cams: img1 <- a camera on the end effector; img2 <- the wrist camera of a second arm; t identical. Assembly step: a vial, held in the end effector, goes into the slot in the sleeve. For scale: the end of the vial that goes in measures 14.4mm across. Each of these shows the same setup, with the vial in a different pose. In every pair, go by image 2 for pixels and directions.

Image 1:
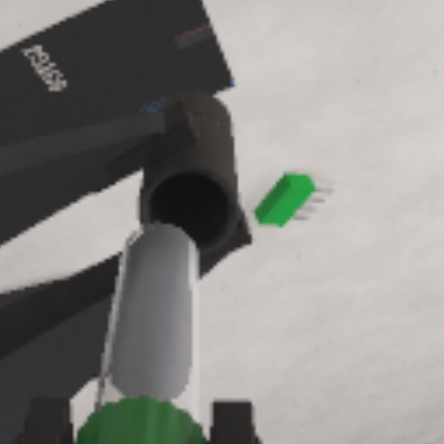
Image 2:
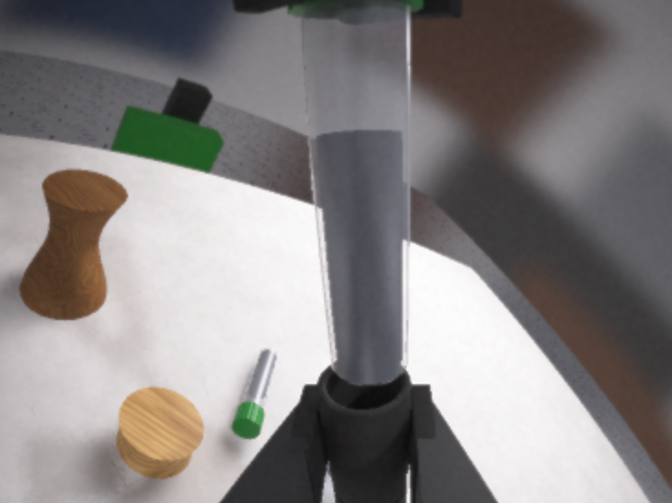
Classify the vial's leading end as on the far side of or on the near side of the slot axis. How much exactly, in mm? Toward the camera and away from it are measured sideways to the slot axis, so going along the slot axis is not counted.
near side, 7.1 mm

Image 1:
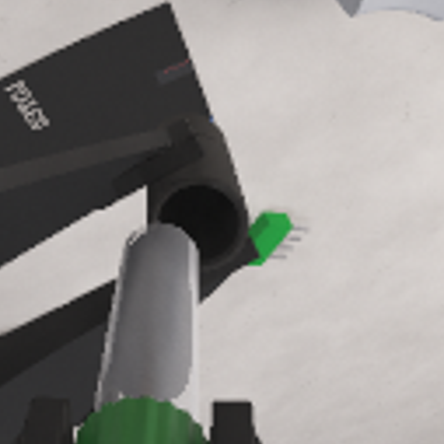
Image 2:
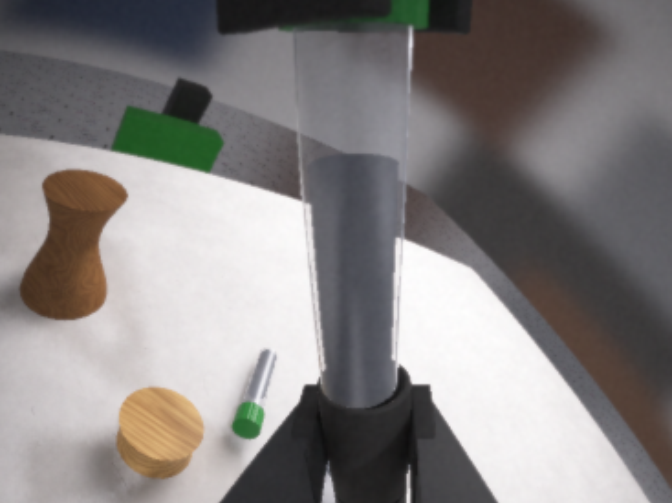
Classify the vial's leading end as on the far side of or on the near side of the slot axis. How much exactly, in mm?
near side, 8.4 mm

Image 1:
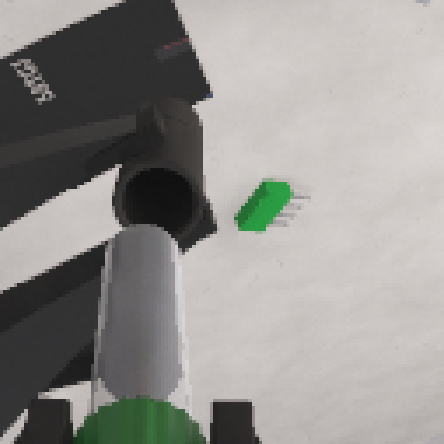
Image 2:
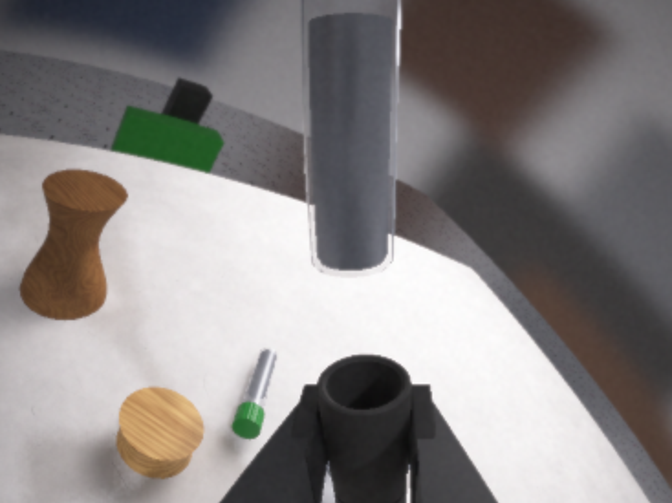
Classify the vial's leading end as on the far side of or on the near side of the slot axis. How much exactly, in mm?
near side, 1.5 mm

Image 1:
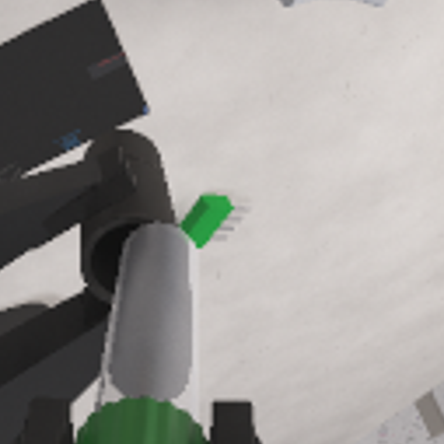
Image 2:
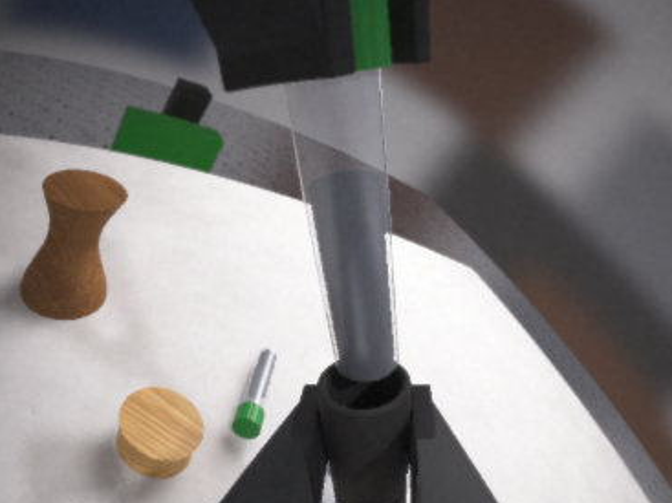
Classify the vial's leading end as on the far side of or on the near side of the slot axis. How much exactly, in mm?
far side, 5.6 mm

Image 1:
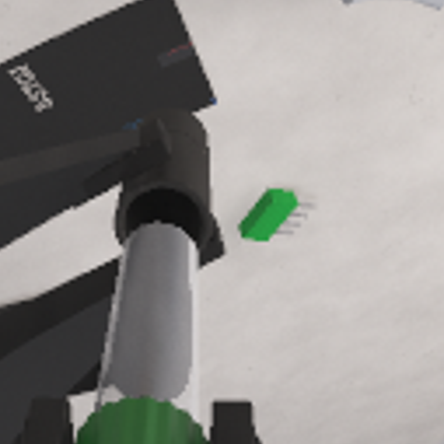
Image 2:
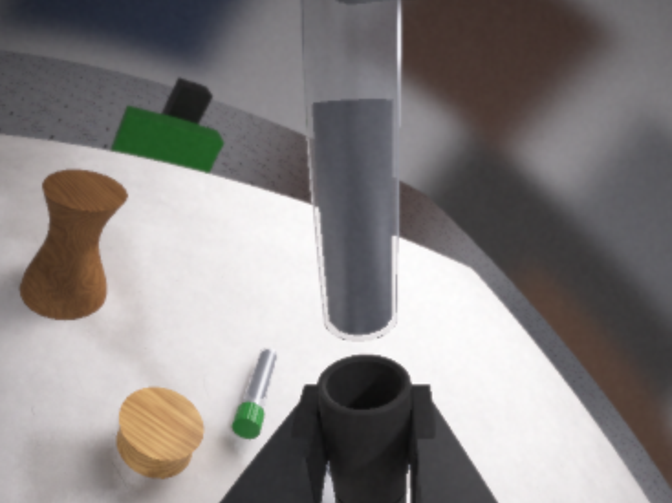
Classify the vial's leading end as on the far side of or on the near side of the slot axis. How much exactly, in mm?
0.0 mm

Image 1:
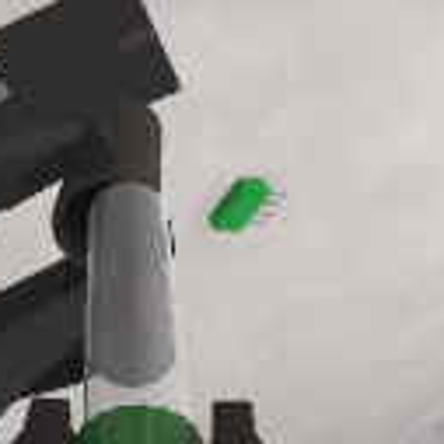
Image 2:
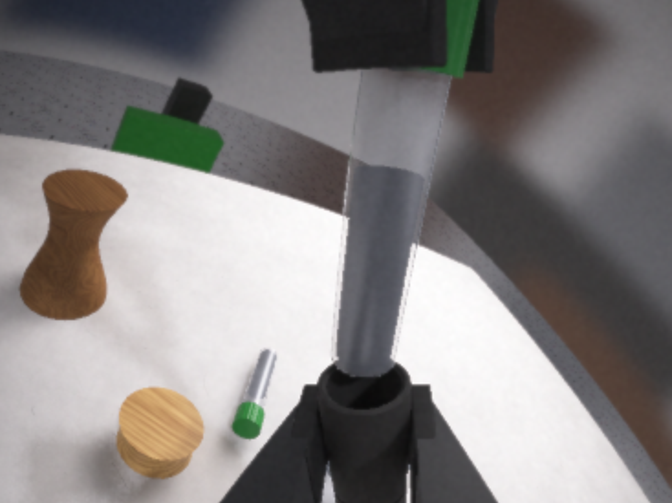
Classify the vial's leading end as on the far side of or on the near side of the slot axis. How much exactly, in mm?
far side, 5.6 mm
